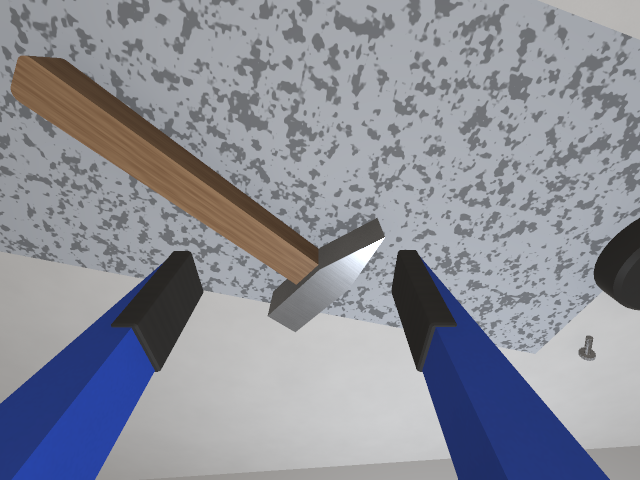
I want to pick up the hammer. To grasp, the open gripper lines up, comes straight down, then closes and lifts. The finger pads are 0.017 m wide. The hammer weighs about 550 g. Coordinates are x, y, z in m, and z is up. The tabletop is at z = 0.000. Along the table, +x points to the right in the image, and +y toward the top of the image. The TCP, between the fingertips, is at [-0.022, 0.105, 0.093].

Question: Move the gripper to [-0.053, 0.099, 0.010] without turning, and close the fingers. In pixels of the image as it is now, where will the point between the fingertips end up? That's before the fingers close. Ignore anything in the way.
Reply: [259, 199]

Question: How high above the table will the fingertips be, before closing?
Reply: 0.010 m

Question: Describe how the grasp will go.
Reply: A finger hits the hammer on the way in.
